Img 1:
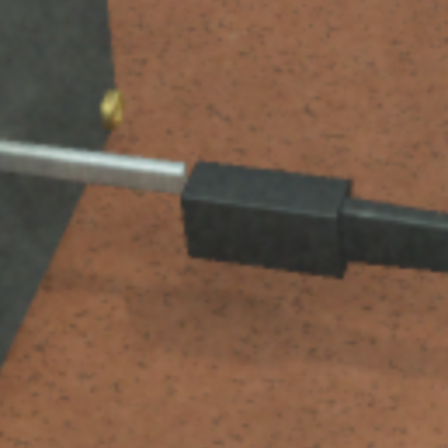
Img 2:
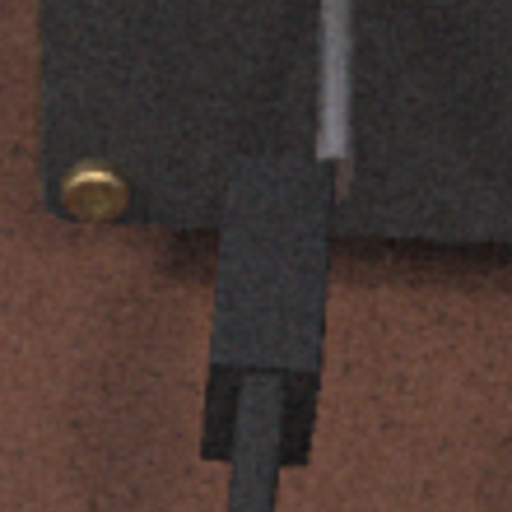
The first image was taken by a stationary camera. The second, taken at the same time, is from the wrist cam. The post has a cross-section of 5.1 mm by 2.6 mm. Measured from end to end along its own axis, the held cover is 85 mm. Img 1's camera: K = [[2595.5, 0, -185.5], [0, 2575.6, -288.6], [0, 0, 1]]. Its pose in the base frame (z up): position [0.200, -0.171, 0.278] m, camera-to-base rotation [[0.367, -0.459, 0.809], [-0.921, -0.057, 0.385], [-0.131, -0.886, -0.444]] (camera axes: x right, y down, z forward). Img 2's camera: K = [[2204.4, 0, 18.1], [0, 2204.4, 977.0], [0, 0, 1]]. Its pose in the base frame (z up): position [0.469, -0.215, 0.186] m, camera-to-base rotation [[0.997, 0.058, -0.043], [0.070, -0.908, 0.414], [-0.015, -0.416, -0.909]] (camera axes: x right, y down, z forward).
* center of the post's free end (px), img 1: [185, 179]
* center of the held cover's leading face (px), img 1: [192, 208]
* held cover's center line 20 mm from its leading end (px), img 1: [334, 227]
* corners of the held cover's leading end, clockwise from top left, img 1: [197, 158], [204, 221], [187, 258], [178, 195]
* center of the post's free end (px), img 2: [334, 179]
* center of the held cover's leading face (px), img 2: [277, 208]
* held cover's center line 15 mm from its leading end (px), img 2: [264, 350]
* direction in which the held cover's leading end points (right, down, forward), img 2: [0.12, -0.89, 0.44]
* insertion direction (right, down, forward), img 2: [0.07, -0.91, 0.41]
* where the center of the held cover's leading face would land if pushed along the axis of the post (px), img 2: [277, 189]
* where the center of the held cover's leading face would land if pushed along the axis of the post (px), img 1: [178, 206]
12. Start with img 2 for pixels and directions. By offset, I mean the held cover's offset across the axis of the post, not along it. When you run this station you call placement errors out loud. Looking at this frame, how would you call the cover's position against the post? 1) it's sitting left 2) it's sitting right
1
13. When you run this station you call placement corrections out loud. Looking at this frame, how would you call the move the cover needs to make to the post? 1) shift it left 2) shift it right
2
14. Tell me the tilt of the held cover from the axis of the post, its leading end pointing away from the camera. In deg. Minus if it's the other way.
2
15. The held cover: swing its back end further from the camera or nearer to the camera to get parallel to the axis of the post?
further
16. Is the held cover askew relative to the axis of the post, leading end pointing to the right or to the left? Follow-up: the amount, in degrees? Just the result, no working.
2° right
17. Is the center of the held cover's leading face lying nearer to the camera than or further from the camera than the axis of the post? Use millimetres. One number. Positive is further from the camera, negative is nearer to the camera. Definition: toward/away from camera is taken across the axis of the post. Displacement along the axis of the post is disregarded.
1.0
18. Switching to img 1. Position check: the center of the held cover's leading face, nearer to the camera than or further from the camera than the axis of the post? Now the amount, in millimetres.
2.6 mm nearer
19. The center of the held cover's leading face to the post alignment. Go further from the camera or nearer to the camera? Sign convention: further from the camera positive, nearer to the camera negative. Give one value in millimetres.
2.6
